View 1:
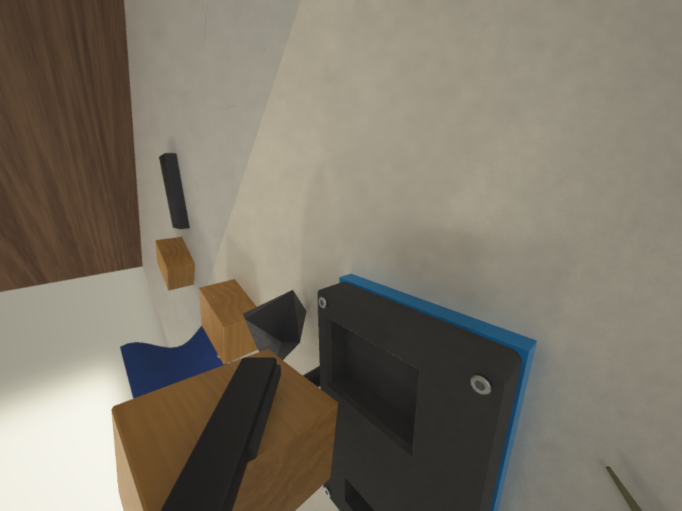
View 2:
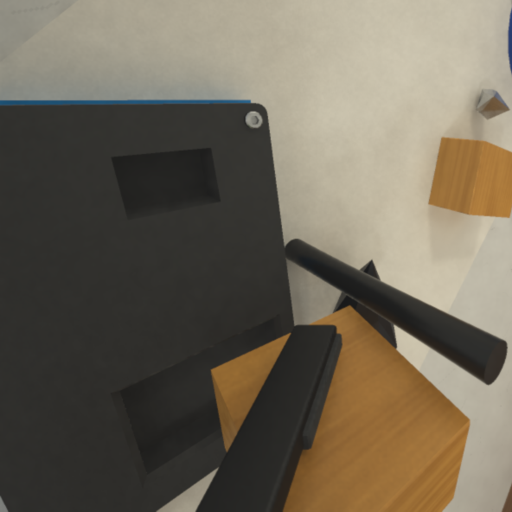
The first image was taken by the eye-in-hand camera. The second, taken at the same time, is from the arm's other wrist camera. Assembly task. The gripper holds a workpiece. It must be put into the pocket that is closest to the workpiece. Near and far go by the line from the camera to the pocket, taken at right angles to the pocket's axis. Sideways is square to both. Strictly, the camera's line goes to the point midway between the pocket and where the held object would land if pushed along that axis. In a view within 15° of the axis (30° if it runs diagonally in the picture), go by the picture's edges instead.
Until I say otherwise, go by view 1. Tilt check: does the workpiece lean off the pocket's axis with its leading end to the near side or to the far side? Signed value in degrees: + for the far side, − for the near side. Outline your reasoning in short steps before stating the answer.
If it were straight, the workpiece would be seen about 68° from end-on
It's seen about 60° from end-on
Its rear end leans 68 - 60 = 8° to the near side, so its leading end points to the far side
Final answer: 8
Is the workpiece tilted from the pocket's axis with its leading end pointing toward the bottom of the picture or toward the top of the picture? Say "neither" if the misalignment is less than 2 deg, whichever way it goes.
neither
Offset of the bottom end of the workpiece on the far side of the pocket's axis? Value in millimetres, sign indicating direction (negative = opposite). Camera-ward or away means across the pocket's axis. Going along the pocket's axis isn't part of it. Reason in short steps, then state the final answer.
View 1: leading end at [297, 406], pocket at [364, 379]
View 2: leading end at [291, 369], pocket at [218, 392]
Let g be the gap along the axis, d the offset away from view 1's camera, and s the offset downward in view 1
s ≈ -5.9 mm
In view 1 it looks 30.9 mm out along the axis: 0.82 g + 0.57 d + 0.02 s = 30.9
In view 2 it looks 9.3 mm out along the axis: 0.66 g - 0.45 d - 0.6 s = 9.3
Solving: g = 23.1 mm, d = 21.1 mm
Final answer: 21.1
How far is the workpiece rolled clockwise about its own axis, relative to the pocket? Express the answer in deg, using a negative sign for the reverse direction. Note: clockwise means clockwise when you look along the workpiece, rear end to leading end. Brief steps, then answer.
Across its leading end, its midline runs from [268, 380] to [334, 439]
Matched to the pocket, that would run from [268, 380] to [334, 439]
So it's rolled about 0°
Final answer: 0
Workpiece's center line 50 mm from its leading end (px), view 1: [166, 484]
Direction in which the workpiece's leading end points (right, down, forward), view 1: [0.68, -0.09, 0.73]
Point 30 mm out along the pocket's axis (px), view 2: [252, 445]
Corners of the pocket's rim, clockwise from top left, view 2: [120, 394], [275, 320], [285, 390], [148, 479]
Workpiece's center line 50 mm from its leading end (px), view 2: [377, 497]
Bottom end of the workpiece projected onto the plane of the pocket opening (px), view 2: [262, 339]
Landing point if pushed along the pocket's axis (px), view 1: [336, 380]
